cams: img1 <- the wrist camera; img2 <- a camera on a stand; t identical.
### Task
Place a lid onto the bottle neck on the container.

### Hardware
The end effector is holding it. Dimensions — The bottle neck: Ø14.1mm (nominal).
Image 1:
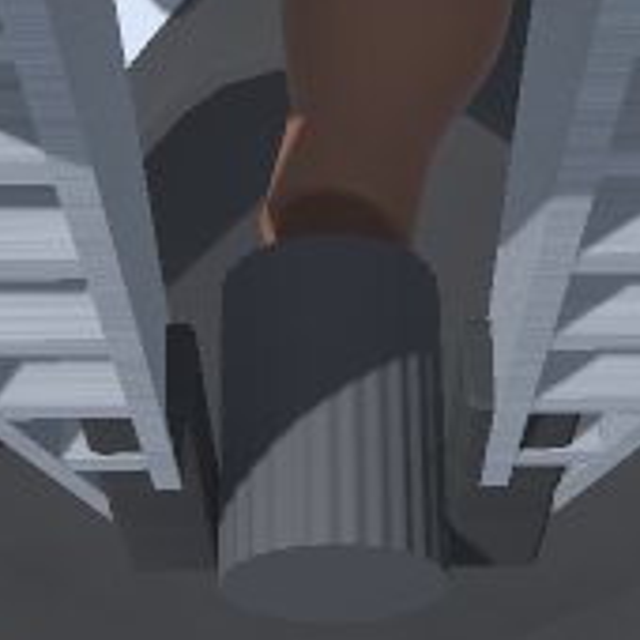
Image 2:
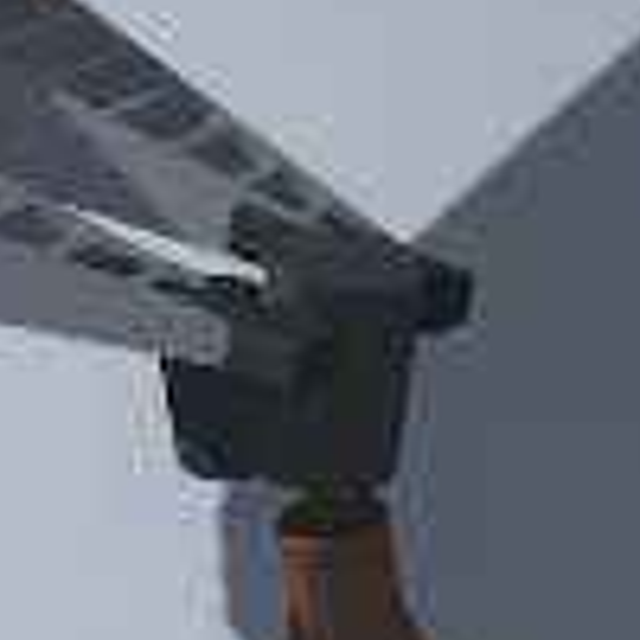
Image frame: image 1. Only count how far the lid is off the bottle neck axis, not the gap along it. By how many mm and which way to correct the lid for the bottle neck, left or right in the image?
0.7 mm left

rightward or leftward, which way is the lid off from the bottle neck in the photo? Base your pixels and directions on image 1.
rightward

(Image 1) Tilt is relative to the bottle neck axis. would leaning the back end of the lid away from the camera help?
no

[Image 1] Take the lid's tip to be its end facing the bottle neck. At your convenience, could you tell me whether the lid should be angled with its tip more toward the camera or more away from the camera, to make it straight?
Away

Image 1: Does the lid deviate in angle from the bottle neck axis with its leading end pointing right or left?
Left

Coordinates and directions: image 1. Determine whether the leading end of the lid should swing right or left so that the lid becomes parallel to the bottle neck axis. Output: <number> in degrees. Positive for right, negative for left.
+13.2

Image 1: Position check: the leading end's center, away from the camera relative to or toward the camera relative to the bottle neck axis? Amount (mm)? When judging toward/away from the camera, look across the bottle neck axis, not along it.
Toward, 1.6 mm

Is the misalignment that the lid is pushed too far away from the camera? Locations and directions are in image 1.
No
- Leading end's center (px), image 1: (330, 292)
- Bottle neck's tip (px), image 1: (335, 238)
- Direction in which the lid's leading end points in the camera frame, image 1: [-0.02, -0.95, 0.33]
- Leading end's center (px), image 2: (319, 460)
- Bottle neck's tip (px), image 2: (332, 516)
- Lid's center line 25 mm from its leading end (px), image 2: (344, 278)
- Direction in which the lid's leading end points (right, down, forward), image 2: [-0.20, 0.90, 0.39]
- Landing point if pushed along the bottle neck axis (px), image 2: (327, 510)
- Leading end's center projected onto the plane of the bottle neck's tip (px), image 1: (346, 229)
